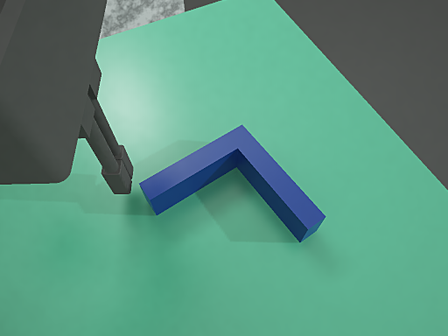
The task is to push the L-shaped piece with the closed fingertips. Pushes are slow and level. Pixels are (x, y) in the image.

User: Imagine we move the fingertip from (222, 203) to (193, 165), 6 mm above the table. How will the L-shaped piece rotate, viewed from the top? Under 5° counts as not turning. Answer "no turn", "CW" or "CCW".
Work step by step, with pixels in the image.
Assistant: In the image, it goes mostly up.
The center of mass is at (235, 178). Projected to the push's height, it's at (234, 183).
The push's line passes left of the center of mass.
Pushing up, left of the center of mass, turns it clockwise.
Answer: CW
